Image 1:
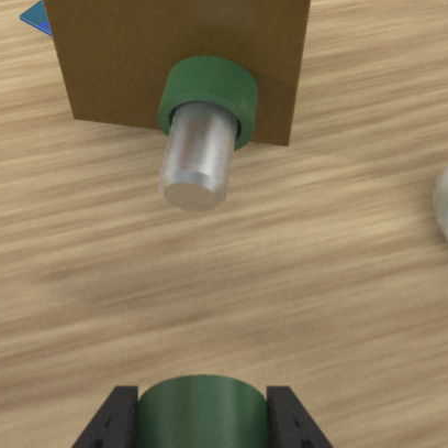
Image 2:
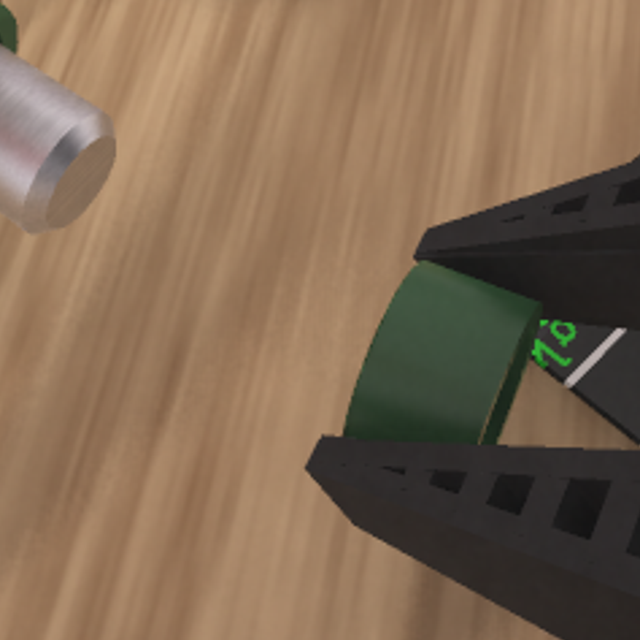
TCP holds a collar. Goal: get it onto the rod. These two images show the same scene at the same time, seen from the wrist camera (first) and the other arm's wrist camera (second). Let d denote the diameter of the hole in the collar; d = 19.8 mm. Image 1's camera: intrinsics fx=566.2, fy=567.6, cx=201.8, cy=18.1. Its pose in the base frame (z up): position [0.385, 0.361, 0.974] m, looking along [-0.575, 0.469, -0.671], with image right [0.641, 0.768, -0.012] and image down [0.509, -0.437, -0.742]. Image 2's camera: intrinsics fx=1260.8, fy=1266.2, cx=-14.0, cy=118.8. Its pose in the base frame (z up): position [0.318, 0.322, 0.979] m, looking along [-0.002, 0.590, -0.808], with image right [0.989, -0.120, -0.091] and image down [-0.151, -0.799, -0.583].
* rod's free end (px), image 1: [190, 197]
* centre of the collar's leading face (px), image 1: [202, 404]
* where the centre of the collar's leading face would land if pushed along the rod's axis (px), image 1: [226, 229]
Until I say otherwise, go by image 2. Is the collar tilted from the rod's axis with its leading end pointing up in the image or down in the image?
down
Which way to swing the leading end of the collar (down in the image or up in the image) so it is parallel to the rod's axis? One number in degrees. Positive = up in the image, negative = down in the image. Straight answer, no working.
12
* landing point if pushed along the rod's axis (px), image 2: [128, 190]
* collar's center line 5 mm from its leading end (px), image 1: [202, 433]
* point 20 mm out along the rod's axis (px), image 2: [219, 278]
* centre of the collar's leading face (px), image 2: [384, 364]
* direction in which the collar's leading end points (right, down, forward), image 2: [-0.82, -0.31, 0.49]
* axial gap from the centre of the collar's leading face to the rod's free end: 37.8 mm
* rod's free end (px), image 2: [82, 183]
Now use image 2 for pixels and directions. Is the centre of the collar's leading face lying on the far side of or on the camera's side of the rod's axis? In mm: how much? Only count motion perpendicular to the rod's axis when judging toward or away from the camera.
far side, 15.2 mm
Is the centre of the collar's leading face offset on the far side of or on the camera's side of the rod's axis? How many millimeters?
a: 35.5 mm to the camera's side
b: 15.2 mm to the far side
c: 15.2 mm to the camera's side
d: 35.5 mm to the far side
b
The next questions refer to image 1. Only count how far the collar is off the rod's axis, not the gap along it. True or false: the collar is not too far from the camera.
False
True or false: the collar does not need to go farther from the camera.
True
